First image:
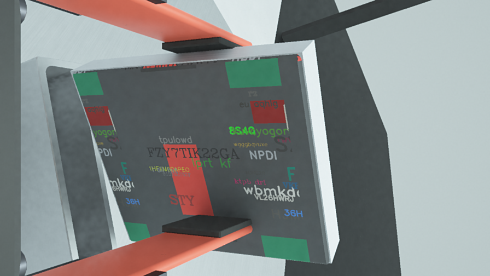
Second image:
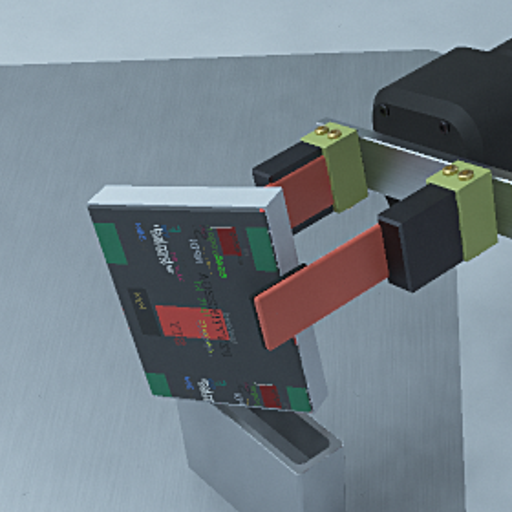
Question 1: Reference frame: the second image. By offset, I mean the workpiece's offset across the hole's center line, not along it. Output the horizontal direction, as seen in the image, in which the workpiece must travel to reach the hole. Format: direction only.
right

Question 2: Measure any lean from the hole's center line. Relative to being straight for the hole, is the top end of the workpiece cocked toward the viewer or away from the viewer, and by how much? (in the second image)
Away from the viewer, 10.6°

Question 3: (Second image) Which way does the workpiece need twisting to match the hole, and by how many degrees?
Clockwise, 25.3°

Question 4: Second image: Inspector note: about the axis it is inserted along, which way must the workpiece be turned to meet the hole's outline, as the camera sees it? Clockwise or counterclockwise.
clockwise

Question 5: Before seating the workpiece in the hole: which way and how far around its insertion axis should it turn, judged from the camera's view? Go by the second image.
clockwise 25.3°

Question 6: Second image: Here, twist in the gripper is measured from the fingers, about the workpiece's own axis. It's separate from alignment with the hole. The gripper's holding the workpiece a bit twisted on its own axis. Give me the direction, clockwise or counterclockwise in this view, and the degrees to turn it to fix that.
Clockwise, 26.0°

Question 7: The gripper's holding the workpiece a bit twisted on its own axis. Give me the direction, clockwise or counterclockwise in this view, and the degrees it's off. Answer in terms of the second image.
Counterclockwise, 26.0°

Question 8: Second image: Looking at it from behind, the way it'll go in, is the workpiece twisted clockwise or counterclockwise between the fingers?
counterclockwise

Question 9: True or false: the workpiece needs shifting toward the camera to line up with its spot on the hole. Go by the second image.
False

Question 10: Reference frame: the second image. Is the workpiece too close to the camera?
Yes.

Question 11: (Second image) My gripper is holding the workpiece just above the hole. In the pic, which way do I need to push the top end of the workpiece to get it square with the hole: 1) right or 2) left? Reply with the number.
1

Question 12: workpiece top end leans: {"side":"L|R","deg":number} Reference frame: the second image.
{"side":"L","deg":7.5}
